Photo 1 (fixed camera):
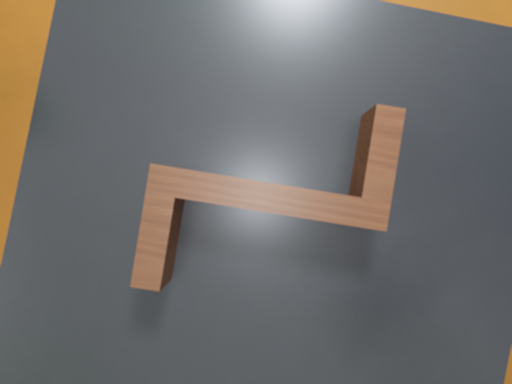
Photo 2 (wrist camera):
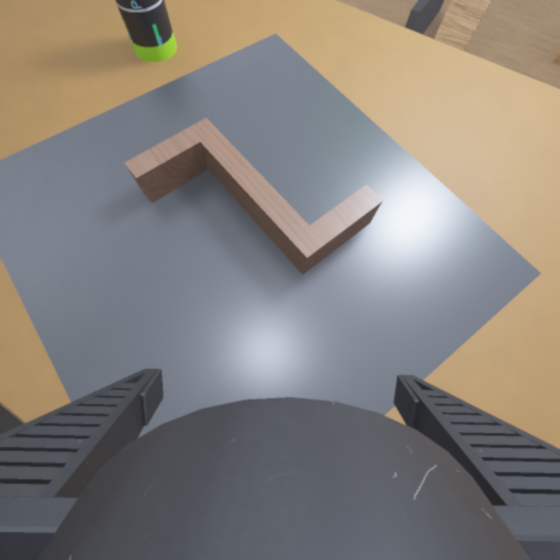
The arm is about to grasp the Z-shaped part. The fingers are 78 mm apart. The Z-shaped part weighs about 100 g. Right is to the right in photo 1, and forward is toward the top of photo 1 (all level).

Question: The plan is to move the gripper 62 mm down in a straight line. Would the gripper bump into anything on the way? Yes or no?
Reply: No
